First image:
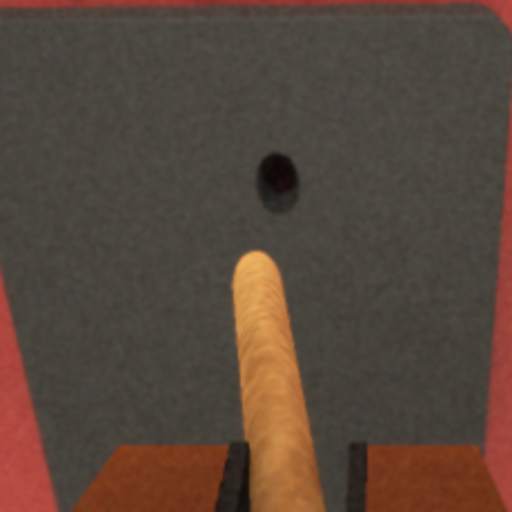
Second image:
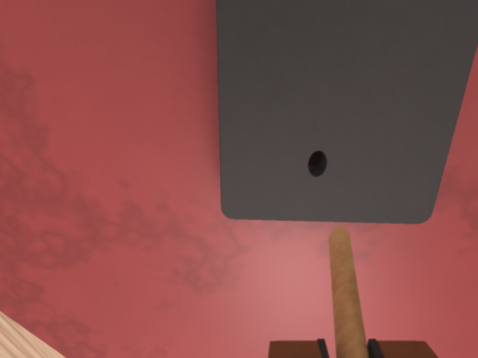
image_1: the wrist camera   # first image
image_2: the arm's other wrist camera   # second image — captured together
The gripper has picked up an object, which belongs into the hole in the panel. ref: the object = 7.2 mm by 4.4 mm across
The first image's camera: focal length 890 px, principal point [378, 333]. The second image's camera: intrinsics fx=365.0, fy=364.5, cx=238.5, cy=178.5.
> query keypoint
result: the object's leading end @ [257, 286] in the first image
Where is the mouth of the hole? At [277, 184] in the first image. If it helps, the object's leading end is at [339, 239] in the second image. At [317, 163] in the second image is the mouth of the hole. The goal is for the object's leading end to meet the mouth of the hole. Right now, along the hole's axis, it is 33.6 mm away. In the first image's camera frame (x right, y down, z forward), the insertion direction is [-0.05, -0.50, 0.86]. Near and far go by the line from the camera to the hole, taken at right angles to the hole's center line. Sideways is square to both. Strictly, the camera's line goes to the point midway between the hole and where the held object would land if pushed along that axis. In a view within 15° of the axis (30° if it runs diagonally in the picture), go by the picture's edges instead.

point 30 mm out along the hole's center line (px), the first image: [262, 297]

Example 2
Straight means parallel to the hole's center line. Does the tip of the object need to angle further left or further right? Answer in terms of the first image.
Further right

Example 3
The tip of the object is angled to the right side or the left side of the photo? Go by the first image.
It is angled to the left side.

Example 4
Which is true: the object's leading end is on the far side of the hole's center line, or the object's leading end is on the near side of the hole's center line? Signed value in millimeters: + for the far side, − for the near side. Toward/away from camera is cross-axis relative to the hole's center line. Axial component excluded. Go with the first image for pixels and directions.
-3.0

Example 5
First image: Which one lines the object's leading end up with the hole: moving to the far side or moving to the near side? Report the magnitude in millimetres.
far side, 3.0 mm

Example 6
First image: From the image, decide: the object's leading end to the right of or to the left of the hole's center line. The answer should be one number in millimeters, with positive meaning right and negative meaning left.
-0.6

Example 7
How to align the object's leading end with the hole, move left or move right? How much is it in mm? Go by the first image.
right, 0.6 mm

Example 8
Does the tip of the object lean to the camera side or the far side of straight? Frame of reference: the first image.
It leans to the far side, by 3°.

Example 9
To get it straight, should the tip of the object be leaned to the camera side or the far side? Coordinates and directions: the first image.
Lean it 3° to the camera side.
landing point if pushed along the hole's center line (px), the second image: [316, 173]
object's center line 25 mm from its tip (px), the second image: [349, 335]
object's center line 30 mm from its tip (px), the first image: [285, 494]
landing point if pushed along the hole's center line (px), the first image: [275, 161]

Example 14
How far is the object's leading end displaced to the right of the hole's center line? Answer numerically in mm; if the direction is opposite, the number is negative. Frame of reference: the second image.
-1.1

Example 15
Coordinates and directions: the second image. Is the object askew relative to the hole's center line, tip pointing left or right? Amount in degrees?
right, 7°

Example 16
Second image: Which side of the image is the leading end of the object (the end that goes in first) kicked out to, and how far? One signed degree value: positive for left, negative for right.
-7°
